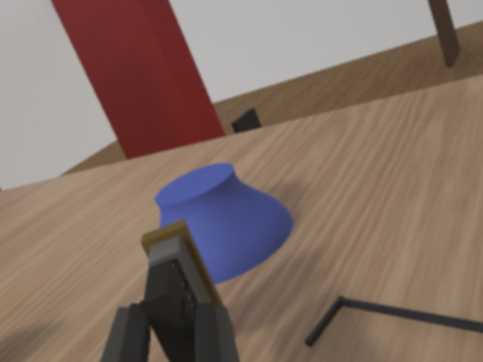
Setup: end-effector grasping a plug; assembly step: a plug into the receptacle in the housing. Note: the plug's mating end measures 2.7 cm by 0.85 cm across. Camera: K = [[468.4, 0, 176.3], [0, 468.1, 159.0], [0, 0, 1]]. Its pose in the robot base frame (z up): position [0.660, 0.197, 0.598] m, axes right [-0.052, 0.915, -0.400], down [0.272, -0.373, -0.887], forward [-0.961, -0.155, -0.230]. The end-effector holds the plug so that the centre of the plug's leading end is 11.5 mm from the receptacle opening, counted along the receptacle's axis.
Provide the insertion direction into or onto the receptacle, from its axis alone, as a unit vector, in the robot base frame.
[-1.00, -0.04, 0.00]

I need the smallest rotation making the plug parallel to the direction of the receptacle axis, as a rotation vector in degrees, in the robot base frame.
[0, 0, 0]

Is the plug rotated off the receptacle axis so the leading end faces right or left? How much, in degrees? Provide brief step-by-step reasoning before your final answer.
Leading end at (174, 295)
20 mm back along its center line: (173, 331)
If it were straight, that would be at (173, 331)
The difference has a component of 0.1 px left
At about 3.28 px/mm, that's 0.1 / 3.28 = 0.0 mm
Its back end leans asin(0.0 / 20) = 0° that way
So: 0°

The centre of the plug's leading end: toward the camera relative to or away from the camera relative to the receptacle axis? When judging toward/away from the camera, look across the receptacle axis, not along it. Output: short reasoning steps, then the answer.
Leading end at (174, 295), receptacle at (180, 292)
Gap along the axis ≈ 11.5 mm
Pushed straight in, it lands at (175, 279)
Its miss has a component of 13.3 px toward the camera
Scale that way ≈ 2.41 px/mm
Offset = 13.3 / 2.41 = 5.5 mm
So: toward

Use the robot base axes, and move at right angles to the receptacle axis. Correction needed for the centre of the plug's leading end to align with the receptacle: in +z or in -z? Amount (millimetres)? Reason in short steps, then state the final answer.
Move right ≈ 2.1 mm, along [-0.04, 0.91, -0.42]
Move away from the camera ≈ 5.5 mm, along [0.02, -0.42, -0.91]
z: 2.1 × -0.42 + 5.5 × -0.91 = -5.9 mm
So: 5.9 mm -z

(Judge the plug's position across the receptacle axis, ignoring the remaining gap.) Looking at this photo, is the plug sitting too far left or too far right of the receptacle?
It's sitting too far left.

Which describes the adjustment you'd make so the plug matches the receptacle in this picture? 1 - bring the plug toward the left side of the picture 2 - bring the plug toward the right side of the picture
2

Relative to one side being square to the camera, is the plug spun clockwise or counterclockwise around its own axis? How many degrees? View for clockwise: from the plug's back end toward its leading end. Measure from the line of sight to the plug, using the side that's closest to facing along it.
26° counterclockwise

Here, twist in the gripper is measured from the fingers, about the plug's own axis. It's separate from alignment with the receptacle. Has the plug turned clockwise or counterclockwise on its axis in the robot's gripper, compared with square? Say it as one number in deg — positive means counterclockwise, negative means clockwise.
23

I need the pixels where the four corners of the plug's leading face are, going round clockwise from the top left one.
(147, 267), (170, 258), (201, 323), (178, 331)

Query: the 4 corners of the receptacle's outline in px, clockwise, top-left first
(154, 266), (177, 257), (206, 318), (184, 326)

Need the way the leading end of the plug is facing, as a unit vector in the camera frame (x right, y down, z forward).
[0.02, -0.26, 0.97]

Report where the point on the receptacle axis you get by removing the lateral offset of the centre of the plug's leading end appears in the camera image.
(180, 310)
